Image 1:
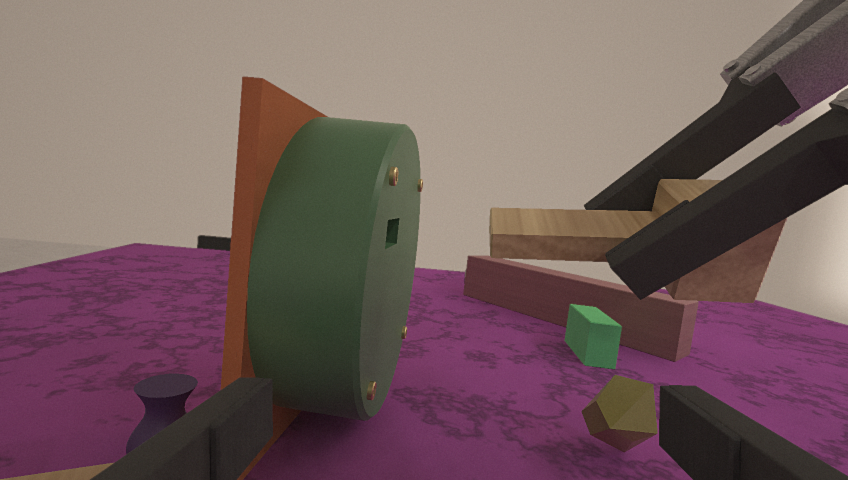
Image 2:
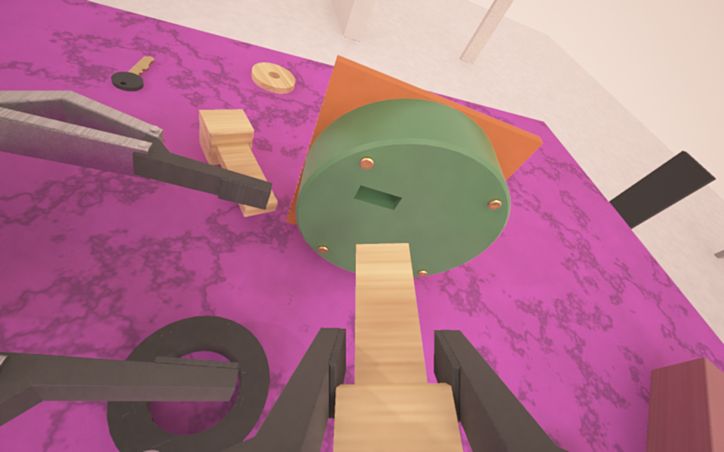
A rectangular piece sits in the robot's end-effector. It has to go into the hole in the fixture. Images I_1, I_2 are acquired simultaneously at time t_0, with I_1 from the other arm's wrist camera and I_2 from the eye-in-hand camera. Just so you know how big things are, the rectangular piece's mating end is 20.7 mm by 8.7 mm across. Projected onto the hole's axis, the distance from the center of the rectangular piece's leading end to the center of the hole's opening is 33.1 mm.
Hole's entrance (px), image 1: [392, 232]
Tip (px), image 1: [490, 231]
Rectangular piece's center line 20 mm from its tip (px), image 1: [550, 233]
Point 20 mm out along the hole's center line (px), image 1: [450, 239]
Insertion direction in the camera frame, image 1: [-0.99, -0.12, 0.11]
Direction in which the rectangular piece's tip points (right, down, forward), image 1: [-0.99, -0.03, 0.11]
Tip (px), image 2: [382, 249]
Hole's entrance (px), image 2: [377, 198]
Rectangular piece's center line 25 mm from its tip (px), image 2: [385, 304]
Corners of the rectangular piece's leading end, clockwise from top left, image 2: [357, 244], [406, 243], [405, 255], [358, 256]
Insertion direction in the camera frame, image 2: [0.03, -0.78, 0.63]
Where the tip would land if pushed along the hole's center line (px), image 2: [381, 192]
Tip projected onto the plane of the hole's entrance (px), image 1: [393, 220]
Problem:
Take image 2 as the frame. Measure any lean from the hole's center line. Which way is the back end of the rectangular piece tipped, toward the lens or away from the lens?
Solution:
Toward the lens
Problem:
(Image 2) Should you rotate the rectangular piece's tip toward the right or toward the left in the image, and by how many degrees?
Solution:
Toward the right, 2.2°
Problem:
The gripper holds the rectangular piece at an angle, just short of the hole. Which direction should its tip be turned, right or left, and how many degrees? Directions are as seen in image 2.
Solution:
Right, 2.2 degrees
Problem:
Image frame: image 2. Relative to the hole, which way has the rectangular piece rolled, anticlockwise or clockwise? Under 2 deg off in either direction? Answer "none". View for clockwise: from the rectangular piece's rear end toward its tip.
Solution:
Anticlockwise
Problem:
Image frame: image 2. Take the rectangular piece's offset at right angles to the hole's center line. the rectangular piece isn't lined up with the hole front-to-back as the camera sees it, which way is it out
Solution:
forward, toward the camera
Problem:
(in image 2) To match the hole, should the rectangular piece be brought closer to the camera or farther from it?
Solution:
Farther
